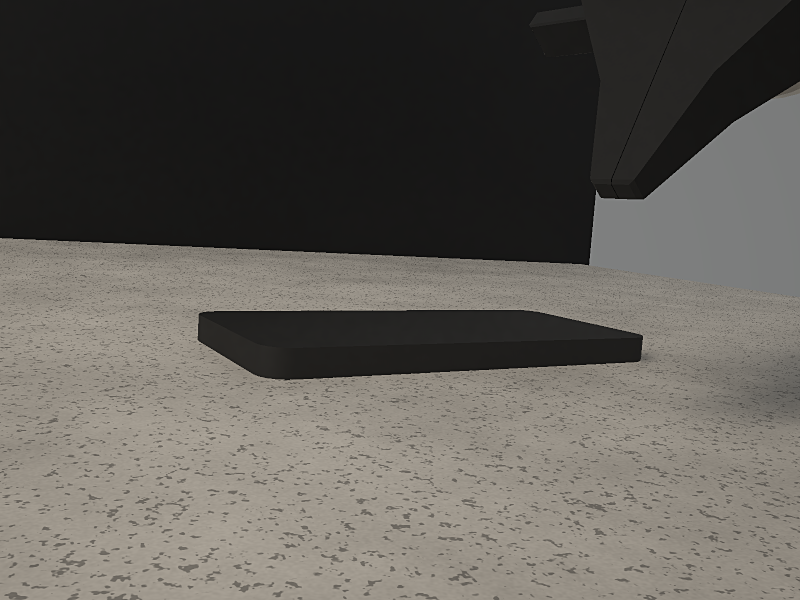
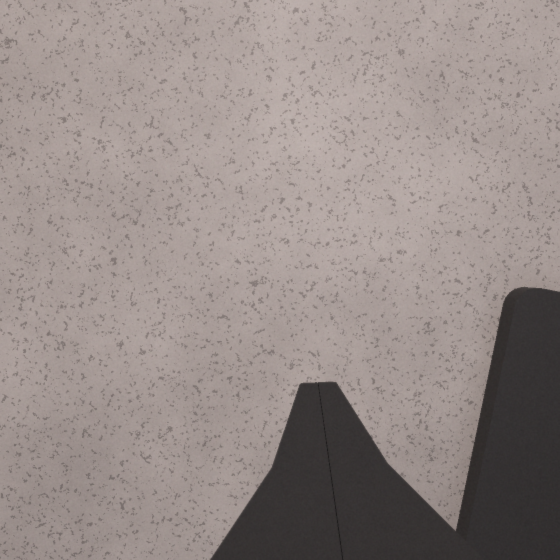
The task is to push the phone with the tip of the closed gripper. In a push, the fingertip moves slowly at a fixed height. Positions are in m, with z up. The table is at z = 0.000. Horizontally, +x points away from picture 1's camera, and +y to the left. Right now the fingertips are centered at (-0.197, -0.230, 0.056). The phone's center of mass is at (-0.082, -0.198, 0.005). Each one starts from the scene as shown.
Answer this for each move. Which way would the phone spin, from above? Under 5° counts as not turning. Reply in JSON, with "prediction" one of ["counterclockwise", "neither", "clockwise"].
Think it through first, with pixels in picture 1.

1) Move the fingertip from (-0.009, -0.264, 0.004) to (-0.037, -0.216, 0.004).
Center of mass: (427, 337)
Path: (568, 321) to (468, 323)
Looking along the push, its line passes 0.030 m right of the center of mass.
Pushing on the right turns it counterclockwise.
Answer: {"prediction": "counterclockwise"}

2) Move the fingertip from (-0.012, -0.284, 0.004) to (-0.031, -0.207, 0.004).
Center of mass: (427, 337)
Path: (614, 325) to (446, 320)
Looking along the push, its line passes 0.047 m right of the center of mass.
Pushing on the right turns it counterclockwise.
Answer: {"prediction": "counterclockwise"}

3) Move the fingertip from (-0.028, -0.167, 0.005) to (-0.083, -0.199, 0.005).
Center of mass: (427, 337)
Path: (350, 311) to (430, 337)
The line of the push goes through the center of mass.
That leaves almost no lever to turn it.
Answer: {"prediction": "neither"}

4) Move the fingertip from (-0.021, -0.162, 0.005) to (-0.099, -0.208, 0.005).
Center of mass: (427, 337)
Path: (342, 308) to (458, 346)
The line of the push goes through the center of mass.
That leaves almost no lever to turn it.
Answer: {"prediction": "neither"}

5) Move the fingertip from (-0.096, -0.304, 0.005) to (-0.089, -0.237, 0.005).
Center of mass: (427, 337)
Path: (737, 362) to (539, 346)
Looking along the push, its line passes 0.002 m left of the center of mass.
The fingertip meets that side 54° from head-on, so it slides along it, and the force ends up right of the center of mass.
That turns it counterclockwise.
Answer: {"prediction": "counterclockwise"}

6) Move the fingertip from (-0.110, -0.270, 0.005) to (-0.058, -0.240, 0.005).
Center of mass: (427, 337)
Path: (653, 364) to (535, 334)
Looking along the push, its line passes 0.049 m right of the center of mass.
Pushing on the right turns it counterclockwise.
Answer: {"prediction": "counterclockwise"}

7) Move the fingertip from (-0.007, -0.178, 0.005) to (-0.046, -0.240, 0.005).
Center of mass: (427, 337)
Path: (379, 306) to (529, 328)
Looking along the push, its line passes 0.053 m left of the center of mass.
Pushing on the left turns it clockwise.
Answer: {"prediction": "clockwise"}

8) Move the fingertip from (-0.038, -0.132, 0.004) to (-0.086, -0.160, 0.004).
Center of mass: (427, 337)
Path: (264, 309) to (320, 331)
Looking along the push, its line passes 0.035 m right of the center of mass.
Pushing on the right turns it counterclockwise.
Answer: {"prediction": "counterclockwise"}
